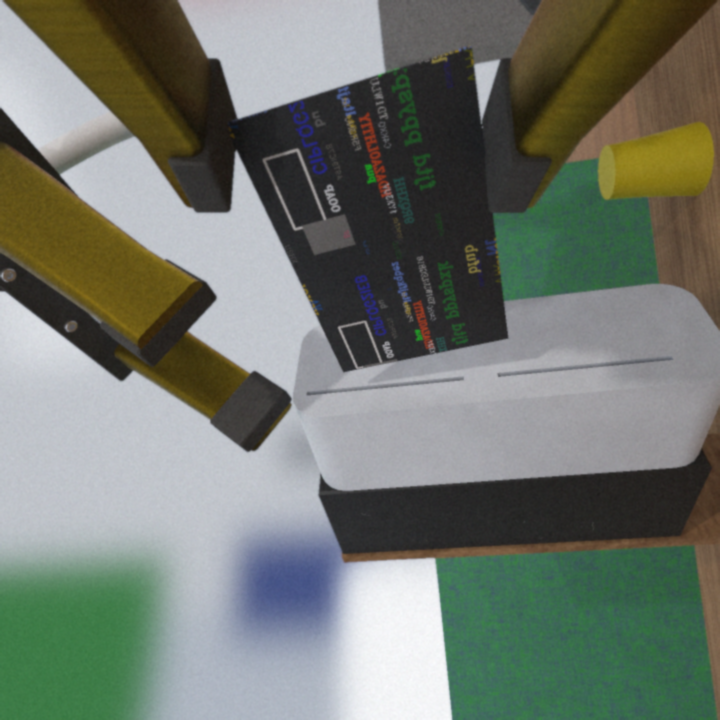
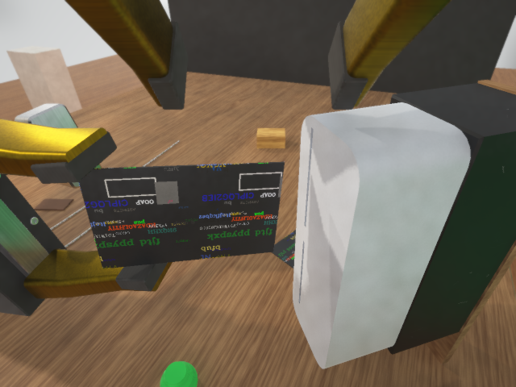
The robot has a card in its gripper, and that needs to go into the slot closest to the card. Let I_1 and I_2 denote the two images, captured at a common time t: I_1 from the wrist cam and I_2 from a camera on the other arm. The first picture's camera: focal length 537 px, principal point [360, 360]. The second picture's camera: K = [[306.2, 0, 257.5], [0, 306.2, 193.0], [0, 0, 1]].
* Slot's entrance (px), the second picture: [308, 182]
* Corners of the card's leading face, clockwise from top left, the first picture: [347, 370], [503, 338], [504, 340], [347, 372]
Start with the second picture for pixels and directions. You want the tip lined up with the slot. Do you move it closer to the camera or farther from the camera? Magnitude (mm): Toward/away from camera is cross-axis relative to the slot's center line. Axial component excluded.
11 mm closer
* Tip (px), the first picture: [423, 355]
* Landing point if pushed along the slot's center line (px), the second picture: [305, 205]
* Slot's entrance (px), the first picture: [383, 386]
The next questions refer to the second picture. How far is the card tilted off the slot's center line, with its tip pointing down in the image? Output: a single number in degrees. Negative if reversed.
7
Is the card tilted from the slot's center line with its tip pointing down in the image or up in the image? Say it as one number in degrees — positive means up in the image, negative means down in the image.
-7
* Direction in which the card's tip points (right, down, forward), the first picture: [0.28, 0.65, 0.71]
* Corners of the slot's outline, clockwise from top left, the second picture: [311, 128], [313, 130], [305, 226], [304, 224]
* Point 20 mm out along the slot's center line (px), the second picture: [268, 190]
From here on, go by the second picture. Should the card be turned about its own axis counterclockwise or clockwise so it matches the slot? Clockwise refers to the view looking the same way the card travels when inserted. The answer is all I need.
Clockwise
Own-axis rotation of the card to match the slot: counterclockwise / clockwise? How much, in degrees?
2 degrees clockwise
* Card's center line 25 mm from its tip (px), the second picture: [228, 214]
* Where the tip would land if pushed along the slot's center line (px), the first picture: [427, 385]
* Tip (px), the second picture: [278, 210]
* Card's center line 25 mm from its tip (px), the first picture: [406, 299]
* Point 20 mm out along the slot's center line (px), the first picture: [374, 343]
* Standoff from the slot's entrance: 14 mm
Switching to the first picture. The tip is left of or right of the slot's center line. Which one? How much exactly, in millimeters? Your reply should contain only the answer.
15 mm right
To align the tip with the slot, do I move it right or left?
Left
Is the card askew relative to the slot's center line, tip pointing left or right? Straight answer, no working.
Right
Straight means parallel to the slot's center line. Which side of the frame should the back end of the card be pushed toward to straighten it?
Right
